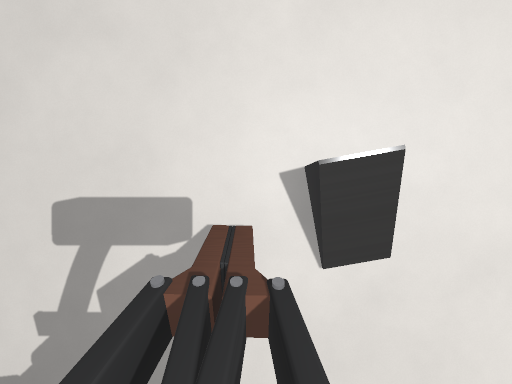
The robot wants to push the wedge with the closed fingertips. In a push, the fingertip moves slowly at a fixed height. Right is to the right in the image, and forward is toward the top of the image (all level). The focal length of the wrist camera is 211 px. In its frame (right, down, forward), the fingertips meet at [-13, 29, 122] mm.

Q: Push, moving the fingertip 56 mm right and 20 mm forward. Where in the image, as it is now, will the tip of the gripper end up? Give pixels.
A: [330, 206]

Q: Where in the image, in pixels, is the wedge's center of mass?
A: [351, 198]

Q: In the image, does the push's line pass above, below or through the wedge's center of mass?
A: Through it

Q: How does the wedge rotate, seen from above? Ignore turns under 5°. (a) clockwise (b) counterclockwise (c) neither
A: c
